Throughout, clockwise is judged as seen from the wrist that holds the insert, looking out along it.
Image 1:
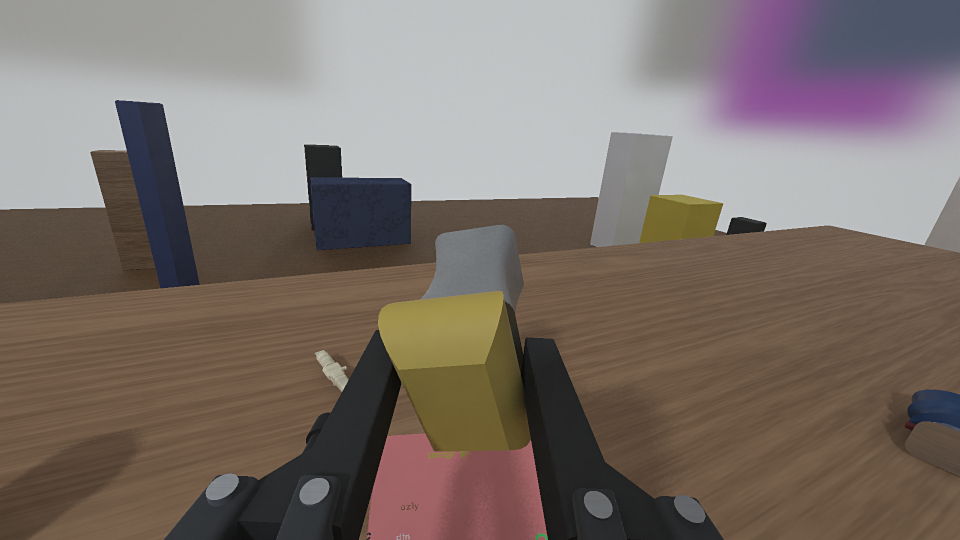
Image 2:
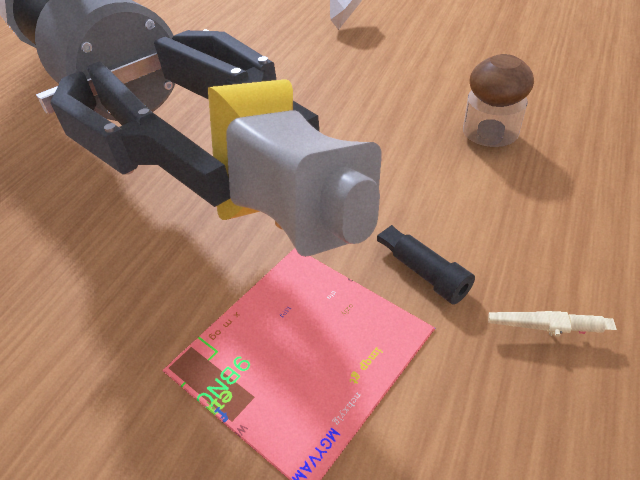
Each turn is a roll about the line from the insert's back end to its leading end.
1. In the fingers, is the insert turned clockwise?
no
